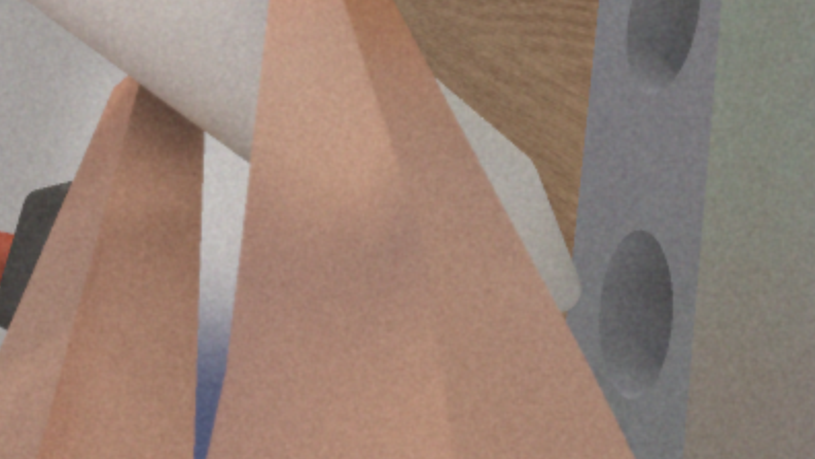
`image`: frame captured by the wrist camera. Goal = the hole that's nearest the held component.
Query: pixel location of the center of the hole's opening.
(633, 312)

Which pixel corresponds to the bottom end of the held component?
(564, 293)

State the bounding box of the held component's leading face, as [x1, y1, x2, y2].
[548, 275, 581, 312]

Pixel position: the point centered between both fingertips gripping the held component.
(239, 20)

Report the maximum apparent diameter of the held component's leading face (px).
40 px

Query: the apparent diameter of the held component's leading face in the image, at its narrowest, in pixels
28 px

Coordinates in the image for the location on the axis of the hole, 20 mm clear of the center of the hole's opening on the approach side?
(478, 290)

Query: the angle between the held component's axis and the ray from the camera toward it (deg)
47.7°

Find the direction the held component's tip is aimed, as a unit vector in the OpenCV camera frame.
[0.71, 0.58, 0.40]

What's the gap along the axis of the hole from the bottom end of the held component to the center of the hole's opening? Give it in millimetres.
9.4 mm

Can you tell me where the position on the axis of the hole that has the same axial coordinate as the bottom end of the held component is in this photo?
(561, 302)

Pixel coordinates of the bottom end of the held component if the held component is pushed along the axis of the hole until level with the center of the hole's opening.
(636, 304)

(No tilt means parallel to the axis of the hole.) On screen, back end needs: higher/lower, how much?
Lower, 22.4°

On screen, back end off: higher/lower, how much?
Higher, 22.4°

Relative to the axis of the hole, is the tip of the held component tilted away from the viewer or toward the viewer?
away

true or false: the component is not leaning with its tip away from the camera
false

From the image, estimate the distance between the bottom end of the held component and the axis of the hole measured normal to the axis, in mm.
1.3 mm
